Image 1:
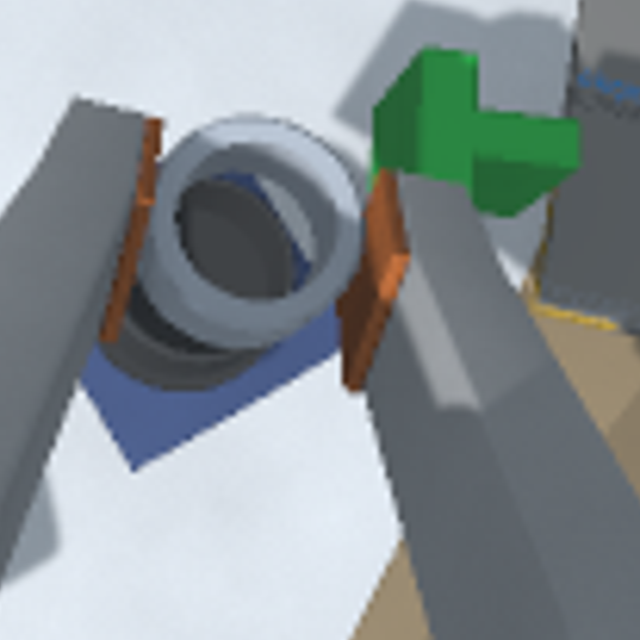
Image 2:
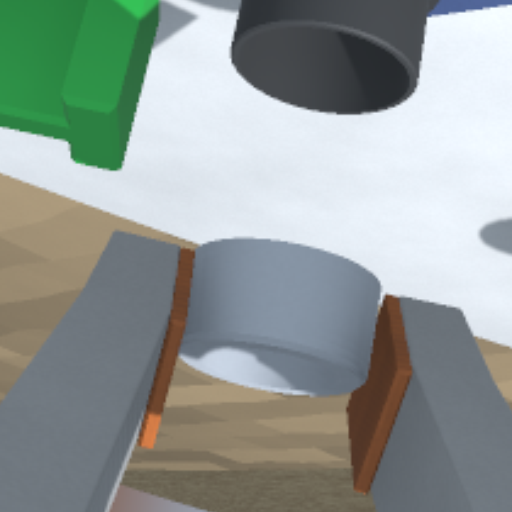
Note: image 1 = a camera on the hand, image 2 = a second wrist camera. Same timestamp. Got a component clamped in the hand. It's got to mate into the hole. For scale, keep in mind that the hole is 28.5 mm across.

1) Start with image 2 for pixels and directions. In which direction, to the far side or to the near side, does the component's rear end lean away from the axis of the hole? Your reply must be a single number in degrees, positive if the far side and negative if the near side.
-0.3
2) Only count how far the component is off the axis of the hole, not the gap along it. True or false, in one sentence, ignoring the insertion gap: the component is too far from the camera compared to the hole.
False, it is not too far from the camera.
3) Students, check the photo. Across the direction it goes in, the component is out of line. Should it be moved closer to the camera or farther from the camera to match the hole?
Farther
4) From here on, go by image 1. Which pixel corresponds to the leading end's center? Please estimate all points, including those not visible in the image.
(237, 245)
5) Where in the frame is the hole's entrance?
(200, 266)
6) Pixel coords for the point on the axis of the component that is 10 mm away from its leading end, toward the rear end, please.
(250, 228)
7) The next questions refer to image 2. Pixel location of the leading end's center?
(286, 274)
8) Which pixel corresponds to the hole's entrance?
(323, 71)
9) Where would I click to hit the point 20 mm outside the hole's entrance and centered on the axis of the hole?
(302, 183)
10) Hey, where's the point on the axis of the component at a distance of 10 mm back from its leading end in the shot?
(274, 338)
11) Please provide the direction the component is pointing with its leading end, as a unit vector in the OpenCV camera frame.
[0.18, -0.85, 0.50]
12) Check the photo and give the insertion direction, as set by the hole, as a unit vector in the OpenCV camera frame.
[0.18, -0.85, 0.49]
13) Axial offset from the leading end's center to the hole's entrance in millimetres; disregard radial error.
36.8 mm
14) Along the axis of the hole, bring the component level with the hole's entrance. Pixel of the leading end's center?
(326, 57)
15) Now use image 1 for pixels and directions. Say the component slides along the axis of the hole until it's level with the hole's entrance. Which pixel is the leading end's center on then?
(198, 297)
